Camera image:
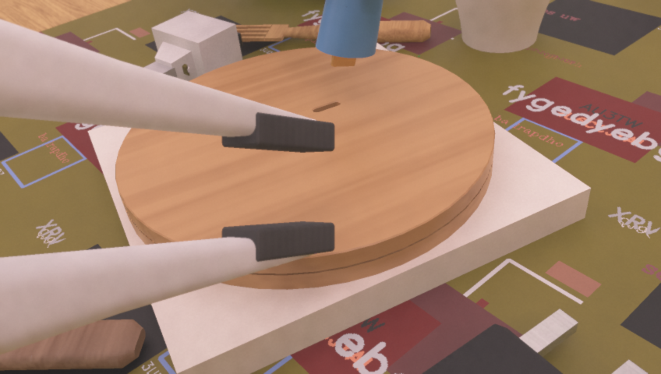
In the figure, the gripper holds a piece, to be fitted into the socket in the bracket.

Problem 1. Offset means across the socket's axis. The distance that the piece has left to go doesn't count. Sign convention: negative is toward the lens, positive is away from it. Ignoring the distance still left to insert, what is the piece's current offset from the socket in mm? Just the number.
2.5
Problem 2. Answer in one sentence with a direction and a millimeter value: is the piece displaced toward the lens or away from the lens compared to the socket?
It is displaced 2.5 mm away from the lens.
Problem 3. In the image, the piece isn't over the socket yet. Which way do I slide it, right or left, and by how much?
Left, 7.8 mm
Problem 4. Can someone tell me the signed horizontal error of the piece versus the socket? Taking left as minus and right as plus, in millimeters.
+7.8 mm
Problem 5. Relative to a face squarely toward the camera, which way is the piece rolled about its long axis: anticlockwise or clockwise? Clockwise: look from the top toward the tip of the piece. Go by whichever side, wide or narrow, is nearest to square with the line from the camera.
Anticlockwise
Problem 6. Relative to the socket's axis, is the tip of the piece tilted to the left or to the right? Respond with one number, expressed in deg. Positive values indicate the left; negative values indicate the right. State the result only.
15
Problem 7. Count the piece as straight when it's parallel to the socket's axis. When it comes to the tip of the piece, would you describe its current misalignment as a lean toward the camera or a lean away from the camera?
Toward
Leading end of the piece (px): (342, 65)
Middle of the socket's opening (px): (326, 106)
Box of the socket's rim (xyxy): [313, 101, 340, 111]
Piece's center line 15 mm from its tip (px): (349, 27)
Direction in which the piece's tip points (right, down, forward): [-0.16, 0.84, 0.52]
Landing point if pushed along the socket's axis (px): (345, 101)
